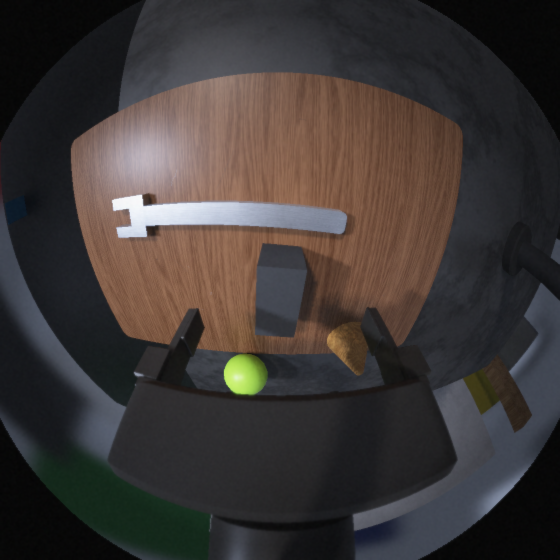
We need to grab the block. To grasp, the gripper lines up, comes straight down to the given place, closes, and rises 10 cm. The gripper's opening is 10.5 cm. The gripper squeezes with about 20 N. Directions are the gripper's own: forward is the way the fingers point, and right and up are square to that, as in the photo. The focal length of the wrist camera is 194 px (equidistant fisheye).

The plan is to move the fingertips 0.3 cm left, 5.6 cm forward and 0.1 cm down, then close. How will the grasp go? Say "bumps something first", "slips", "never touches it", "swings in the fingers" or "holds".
holds

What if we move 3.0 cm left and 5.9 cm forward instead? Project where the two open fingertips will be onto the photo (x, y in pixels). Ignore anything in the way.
[194, 274] and [308, 273]

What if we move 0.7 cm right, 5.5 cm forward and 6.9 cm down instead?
[239, 332] and [336, 331]

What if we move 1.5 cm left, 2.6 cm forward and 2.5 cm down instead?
[202, 318] and [328, 319]
